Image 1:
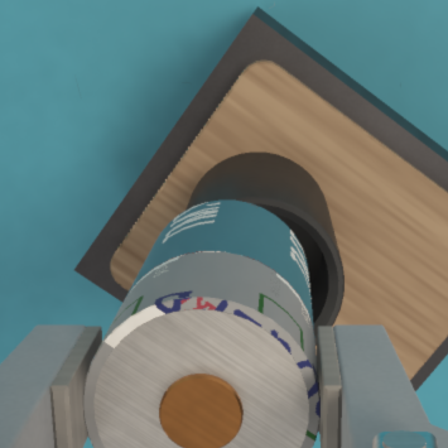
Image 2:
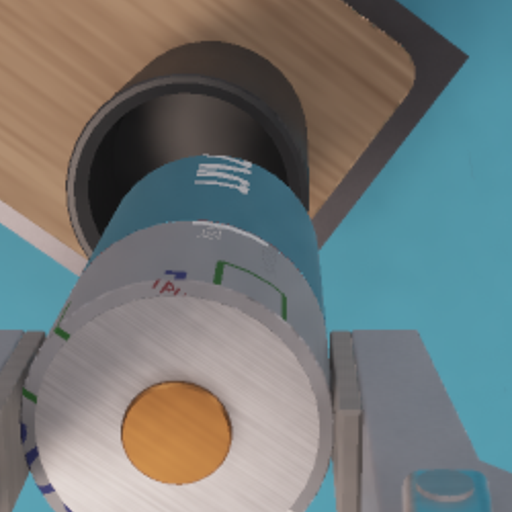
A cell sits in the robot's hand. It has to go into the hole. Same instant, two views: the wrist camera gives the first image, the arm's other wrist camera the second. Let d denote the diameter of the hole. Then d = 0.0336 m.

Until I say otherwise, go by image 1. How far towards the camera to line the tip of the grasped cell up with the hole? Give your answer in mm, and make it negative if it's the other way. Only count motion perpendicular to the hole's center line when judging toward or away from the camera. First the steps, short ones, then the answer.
Image 1: leading end at [228, 278], hole at [254, 285]
Image 2: leading end at [212, 259], hole at [187, 196]
Let g be the gap along the axis, d the offset away from image 1's camera, and s the offset to the right in image 1
s ≈ -5.7 mm
In image 1 it looks -1.3 mm out along the axis: 0.32 g + 0.94 d + 0.04 s = -1.3
In image 2 it looks 7.4 mm out along the axis: 0.24 g - 0.93 d + 0.28 s = 7.4
Solving: g = 14.3 mm, d = -6.0 mm
Answer: -6.0
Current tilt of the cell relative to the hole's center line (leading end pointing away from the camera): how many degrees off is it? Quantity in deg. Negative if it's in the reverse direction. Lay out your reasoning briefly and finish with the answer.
If it were straight, the cell would be seen about 19° from end-on
It's seen about 18° from end-on
Its rear end leans 19 - 18 = 1° towards the camera, so its leading end points away from the camera
Answer: 1
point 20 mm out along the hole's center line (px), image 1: [252, 318]
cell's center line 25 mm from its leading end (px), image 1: [219, 320]
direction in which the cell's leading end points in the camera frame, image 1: [0.00, -0.29, 0.96]
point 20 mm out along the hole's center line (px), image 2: [174, 226]
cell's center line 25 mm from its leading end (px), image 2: [201, 313]
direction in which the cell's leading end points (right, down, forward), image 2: [0.00, -0.29, 0.96]
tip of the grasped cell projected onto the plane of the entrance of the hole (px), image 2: [218, 235]
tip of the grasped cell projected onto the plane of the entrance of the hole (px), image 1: [231, 257]
